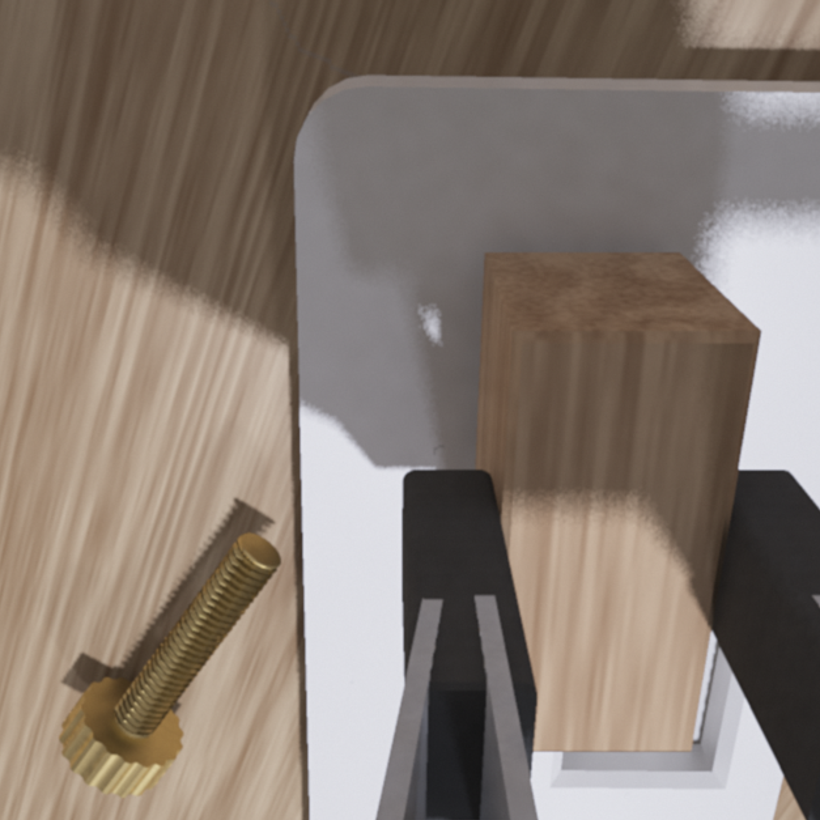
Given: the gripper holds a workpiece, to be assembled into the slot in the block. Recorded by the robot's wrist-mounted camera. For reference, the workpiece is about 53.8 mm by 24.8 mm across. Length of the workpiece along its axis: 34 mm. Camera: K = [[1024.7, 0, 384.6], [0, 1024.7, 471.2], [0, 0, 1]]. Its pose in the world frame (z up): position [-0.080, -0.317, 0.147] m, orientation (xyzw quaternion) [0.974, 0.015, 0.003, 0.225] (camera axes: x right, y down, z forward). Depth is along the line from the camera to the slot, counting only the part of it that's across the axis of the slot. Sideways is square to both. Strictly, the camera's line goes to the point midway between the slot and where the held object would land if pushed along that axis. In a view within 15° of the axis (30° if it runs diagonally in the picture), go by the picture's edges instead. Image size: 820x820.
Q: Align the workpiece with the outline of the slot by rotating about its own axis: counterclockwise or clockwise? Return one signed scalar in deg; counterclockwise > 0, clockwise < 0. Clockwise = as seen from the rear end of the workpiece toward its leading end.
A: -1
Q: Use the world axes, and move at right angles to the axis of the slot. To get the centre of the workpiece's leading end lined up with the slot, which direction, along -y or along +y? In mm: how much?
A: -y, 35.2 mm
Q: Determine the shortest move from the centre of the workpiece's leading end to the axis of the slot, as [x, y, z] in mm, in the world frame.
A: [19.1, -35.2, 0.0]
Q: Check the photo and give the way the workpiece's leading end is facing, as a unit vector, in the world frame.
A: [0.00, 0.00, -1.00]
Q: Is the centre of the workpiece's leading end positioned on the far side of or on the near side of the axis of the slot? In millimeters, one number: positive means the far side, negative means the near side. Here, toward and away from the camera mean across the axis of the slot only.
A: -40.0
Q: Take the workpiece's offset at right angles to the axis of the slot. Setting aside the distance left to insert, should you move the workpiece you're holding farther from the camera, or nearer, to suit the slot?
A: Farther
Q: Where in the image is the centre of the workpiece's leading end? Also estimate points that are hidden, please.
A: (564, 441)
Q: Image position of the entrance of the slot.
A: (660, 645)
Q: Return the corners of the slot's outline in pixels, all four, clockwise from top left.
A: (596, 488), (774, 490), (715, 780), (562, 778)
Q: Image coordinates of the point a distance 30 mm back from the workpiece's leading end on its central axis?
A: (606, 551)
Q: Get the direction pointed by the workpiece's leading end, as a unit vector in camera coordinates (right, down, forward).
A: [0.00, -0.44, 0.90]
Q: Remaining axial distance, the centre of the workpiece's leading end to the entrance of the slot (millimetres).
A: 1.7 mm
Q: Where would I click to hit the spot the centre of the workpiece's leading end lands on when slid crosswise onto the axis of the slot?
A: (663, 652)
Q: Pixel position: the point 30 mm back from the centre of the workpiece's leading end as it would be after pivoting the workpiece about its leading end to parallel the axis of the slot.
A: (606, 551)
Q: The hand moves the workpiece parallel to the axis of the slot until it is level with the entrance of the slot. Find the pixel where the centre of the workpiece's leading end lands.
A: (562, 436)
